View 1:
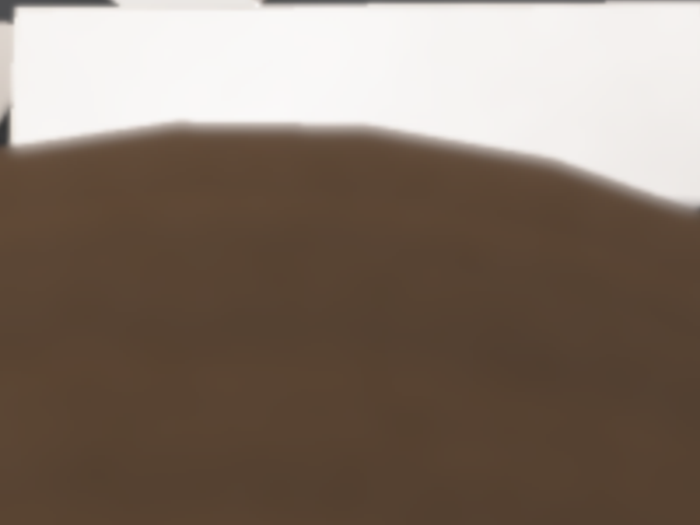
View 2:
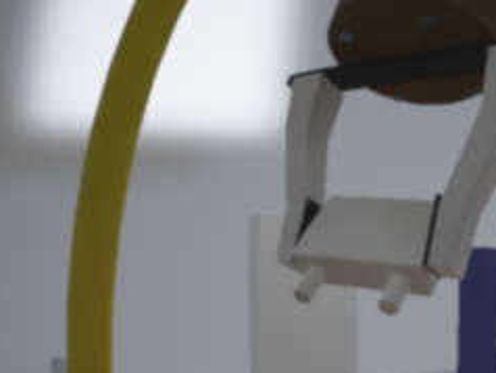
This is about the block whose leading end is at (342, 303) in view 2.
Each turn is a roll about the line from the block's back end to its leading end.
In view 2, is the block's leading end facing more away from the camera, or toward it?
toward
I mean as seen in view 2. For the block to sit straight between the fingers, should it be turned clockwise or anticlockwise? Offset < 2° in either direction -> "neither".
anticlockwise
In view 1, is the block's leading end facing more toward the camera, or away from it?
away
